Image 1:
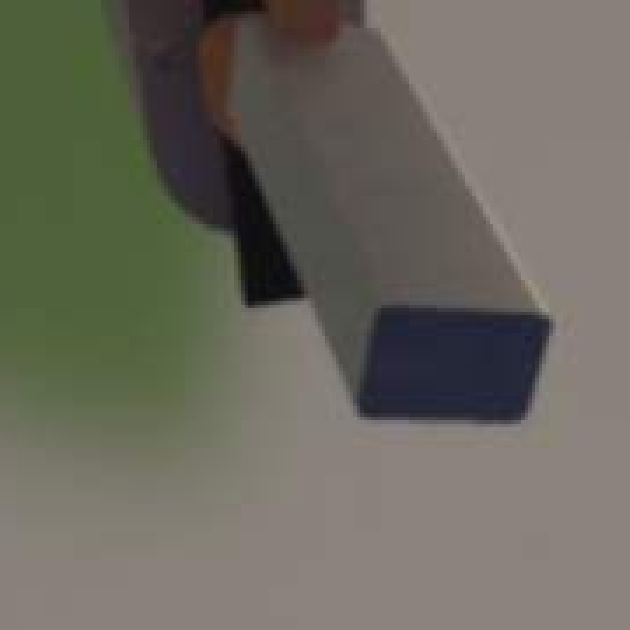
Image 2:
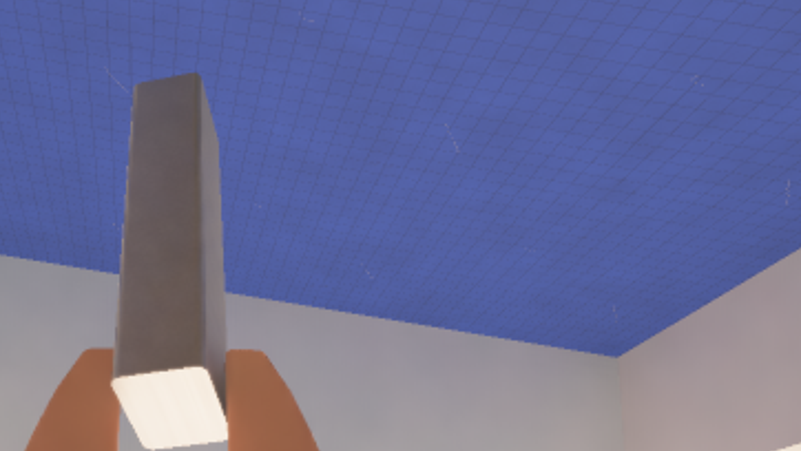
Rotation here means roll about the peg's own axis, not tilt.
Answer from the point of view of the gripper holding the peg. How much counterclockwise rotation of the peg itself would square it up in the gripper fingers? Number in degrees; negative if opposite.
-14

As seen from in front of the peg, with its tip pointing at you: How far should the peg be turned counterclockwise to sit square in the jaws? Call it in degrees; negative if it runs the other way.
14

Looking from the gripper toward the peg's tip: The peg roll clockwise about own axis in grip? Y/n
No
